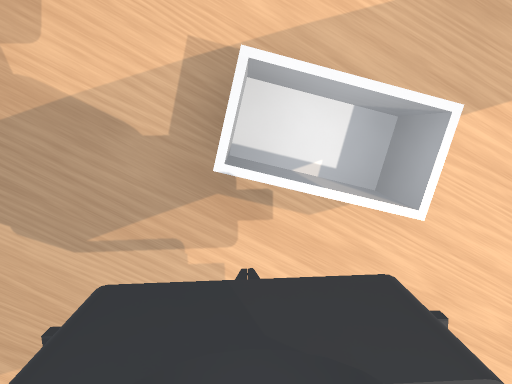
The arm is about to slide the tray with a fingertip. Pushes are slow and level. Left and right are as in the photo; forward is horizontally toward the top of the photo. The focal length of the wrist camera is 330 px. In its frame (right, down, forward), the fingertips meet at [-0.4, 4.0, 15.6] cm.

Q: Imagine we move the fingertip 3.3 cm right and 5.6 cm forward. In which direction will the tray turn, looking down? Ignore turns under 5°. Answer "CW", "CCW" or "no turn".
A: no turn

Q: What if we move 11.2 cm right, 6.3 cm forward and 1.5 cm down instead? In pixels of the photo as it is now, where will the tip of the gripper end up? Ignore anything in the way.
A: [472, 141]

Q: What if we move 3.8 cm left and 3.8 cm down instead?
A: [181, 250]
